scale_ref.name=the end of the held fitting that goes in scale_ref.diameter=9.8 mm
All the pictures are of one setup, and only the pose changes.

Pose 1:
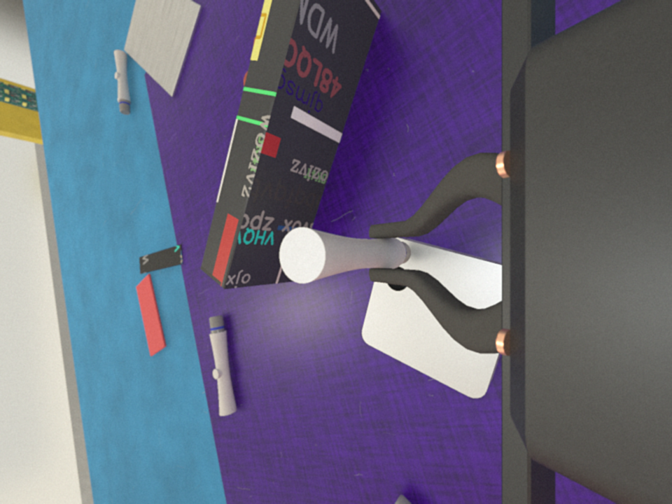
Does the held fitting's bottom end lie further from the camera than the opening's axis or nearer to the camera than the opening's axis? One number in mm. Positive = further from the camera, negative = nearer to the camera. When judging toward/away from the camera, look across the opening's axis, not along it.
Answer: -5.1

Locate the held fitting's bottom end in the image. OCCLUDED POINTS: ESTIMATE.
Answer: [400, 252]

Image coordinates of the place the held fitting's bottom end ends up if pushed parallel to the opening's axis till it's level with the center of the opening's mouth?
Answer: [405, 252]

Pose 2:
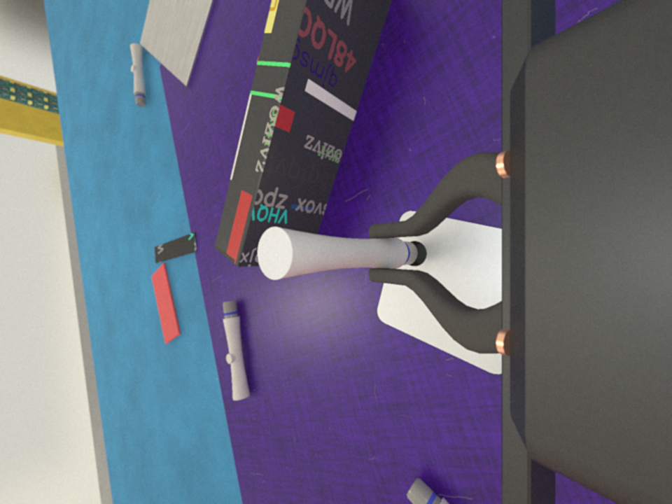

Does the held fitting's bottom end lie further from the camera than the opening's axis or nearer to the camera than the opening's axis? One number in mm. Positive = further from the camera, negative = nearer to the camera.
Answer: 0.2

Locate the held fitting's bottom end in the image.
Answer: [407, 253]

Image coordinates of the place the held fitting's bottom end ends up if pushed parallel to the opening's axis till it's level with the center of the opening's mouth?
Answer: [413, 253]

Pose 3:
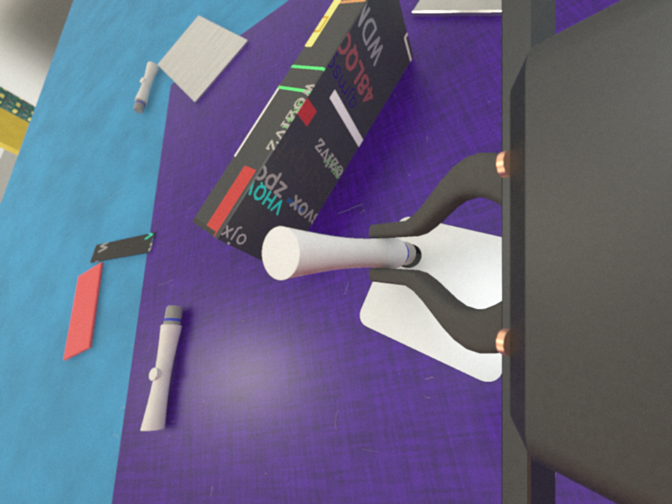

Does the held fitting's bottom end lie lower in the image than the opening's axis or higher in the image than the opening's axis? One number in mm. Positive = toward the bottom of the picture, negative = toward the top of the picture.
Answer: 0.5

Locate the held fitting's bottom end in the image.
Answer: [405, 253]

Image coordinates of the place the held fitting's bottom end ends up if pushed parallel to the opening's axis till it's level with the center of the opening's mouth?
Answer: [408, 256]

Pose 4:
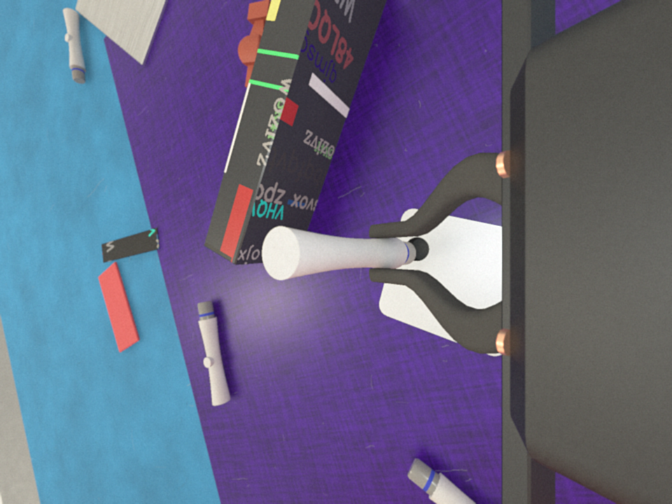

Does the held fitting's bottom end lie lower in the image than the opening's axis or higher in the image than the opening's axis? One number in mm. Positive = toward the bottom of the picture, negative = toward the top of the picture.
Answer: 1.6

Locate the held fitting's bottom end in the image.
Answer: [405, 253]

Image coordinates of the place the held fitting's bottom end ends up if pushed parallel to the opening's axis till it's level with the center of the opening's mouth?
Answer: [413, 252]

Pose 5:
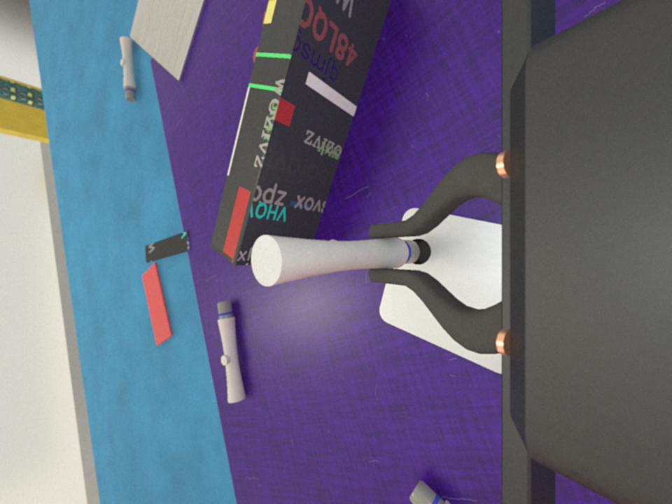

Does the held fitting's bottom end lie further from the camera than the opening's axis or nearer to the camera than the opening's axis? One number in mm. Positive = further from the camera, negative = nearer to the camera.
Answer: 1.5

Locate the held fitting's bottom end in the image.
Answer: [409, 251]

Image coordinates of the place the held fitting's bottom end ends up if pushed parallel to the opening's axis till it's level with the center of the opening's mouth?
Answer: [414, 251]

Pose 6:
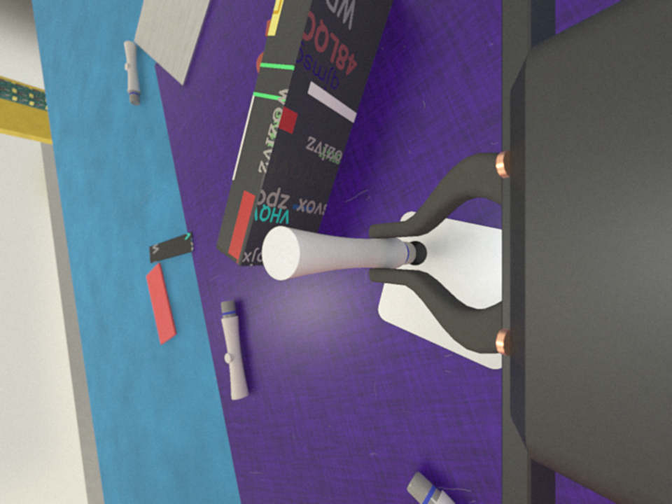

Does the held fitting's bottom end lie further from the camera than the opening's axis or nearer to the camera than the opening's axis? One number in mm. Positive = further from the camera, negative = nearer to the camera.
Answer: 0.0

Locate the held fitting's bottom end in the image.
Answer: [405, 253]

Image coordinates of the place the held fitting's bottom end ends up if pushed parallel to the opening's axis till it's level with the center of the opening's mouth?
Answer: [414, 253]

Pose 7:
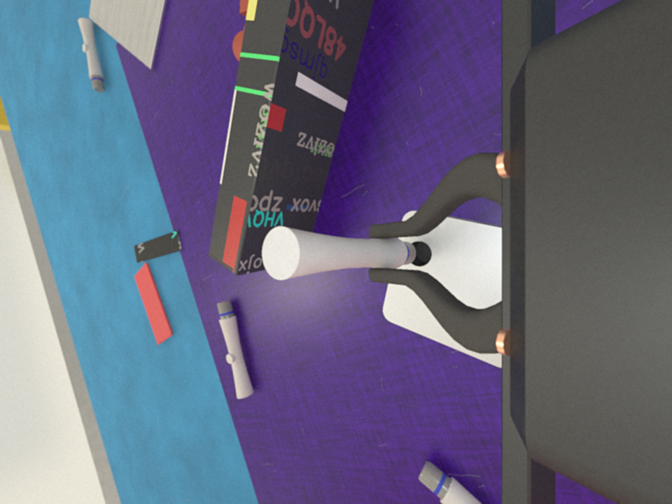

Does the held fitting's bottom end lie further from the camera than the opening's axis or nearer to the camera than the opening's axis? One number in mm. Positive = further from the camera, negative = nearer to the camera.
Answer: 2.8

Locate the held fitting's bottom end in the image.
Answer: [405, 253]

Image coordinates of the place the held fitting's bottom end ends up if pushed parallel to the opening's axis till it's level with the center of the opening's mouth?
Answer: [411, 251]

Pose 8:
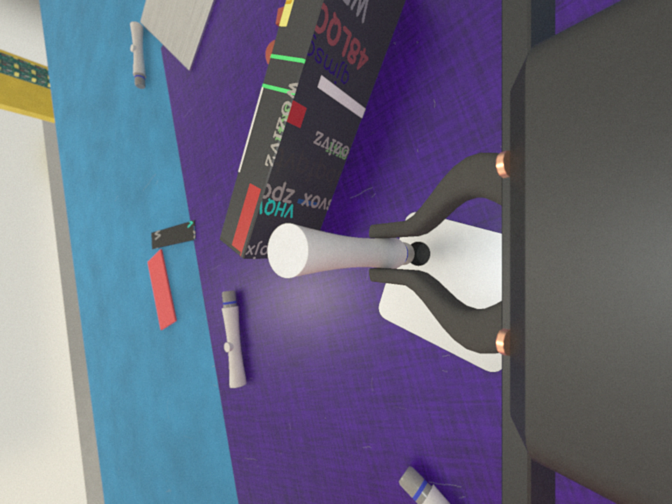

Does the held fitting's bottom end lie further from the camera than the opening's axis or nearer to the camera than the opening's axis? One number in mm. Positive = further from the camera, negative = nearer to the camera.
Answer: 1.9

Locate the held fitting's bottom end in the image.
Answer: [403, 253]

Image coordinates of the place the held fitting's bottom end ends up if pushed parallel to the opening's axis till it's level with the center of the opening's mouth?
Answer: [414, 253]
